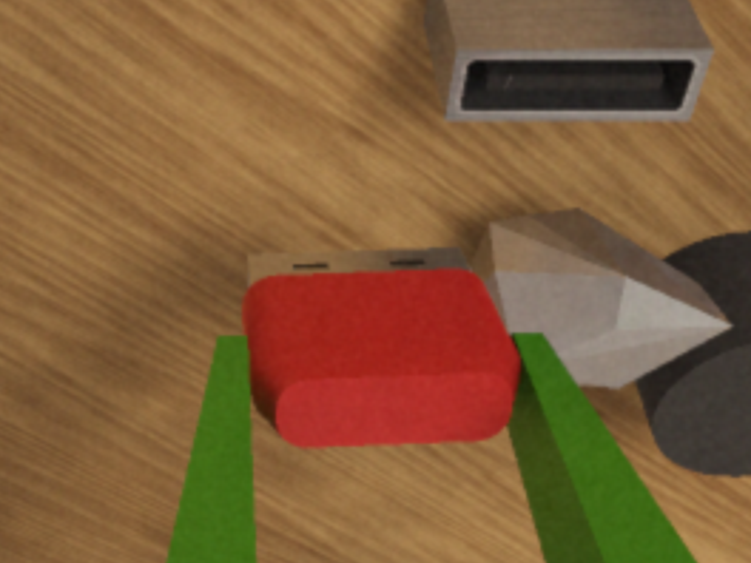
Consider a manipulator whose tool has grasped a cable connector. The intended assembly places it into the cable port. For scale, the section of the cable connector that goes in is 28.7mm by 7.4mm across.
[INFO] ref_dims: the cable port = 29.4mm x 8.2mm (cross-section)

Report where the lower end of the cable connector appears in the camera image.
(353, 274)
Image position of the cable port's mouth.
(576, 86)
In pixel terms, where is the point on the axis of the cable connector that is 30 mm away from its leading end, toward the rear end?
(391, 402)
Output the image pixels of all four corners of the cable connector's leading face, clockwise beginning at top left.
(247, 253), (461, 246), (457, 294), (247, 301)
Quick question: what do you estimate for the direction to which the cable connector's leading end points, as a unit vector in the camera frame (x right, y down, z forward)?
[-0.04, -0.48, 0.87]
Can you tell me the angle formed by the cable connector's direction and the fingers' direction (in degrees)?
5°
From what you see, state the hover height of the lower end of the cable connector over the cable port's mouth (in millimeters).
14.4 mm
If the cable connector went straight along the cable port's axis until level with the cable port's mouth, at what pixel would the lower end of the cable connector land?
(345, 203)
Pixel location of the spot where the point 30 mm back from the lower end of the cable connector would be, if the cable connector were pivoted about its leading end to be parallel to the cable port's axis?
(374, 454)
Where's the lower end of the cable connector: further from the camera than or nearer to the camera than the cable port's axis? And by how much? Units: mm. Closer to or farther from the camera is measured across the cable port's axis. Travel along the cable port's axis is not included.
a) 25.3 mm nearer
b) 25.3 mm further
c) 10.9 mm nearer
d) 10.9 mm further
d
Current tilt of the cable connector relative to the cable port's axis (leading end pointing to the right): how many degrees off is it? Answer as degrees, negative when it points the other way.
-7
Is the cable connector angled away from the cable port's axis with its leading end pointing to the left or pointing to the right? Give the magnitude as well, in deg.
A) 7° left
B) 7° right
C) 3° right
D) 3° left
A
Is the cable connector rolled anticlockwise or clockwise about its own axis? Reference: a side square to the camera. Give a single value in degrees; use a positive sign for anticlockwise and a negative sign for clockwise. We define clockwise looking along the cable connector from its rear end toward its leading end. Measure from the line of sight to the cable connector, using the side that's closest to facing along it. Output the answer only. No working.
-17
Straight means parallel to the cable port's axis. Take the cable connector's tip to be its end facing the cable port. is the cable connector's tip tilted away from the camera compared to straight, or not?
yes
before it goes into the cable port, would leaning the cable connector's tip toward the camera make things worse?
no
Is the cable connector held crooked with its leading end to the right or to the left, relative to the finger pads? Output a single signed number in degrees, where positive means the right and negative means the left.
-3
